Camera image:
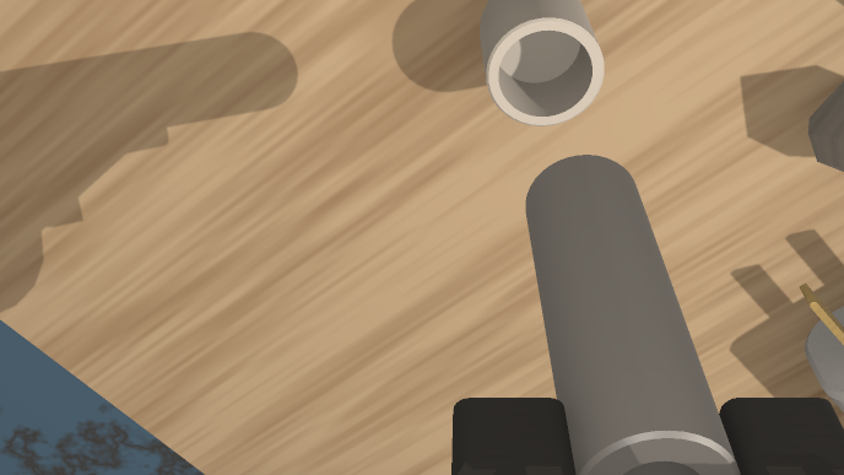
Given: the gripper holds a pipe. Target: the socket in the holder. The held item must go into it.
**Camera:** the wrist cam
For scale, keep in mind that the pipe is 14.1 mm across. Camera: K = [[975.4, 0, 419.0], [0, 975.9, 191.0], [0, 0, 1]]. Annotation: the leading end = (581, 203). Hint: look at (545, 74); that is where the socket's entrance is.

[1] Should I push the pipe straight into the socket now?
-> Yes. It's lined up and straight, so slide it straight in.
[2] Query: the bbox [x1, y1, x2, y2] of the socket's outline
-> [498, 30, 592, 116]
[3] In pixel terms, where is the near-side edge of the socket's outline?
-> (533, 32)
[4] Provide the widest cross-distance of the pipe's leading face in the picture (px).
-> 114 px
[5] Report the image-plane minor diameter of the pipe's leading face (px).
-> 94 px
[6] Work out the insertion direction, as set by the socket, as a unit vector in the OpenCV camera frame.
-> [0.00, -0.52, 0.86]
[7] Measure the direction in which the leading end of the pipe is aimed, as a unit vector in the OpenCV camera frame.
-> [0.00, -0.52, 0.85]
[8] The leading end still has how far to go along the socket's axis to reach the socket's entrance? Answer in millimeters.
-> 39.9 mm
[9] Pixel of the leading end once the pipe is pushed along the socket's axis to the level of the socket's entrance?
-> (545, 72)
